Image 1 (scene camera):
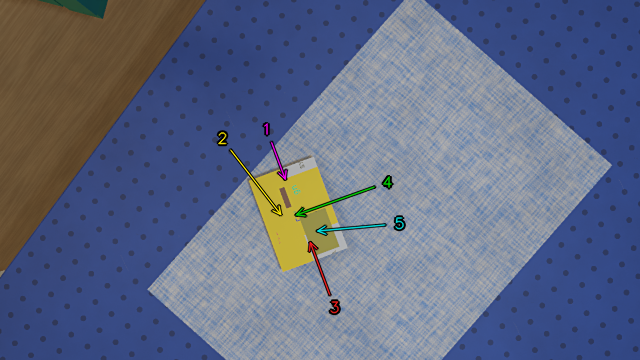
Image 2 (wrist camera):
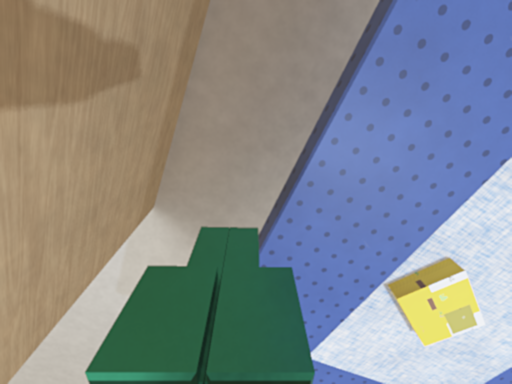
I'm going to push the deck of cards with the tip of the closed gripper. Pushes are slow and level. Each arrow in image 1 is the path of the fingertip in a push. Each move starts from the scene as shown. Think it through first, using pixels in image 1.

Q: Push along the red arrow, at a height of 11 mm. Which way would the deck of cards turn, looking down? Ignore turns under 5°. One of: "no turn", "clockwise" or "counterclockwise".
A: Center of mass: [298, 213]
Path: [329, 294] to [310, 242]
Looking along the push, its line passes 1 mm right of the center of mass.
That leaves almost no lever to turn it.
Answer: no turn

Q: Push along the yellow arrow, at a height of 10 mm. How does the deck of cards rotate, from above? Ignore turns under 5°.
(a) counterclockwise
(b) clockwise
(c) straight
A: Center of mass: [298, 213]
Path: [230, 150] to [280, 214]
Looking along the push, its line passes 14 mm right of the center of mass.
Pushing on the right turns it counterclockwise.
Answer: a
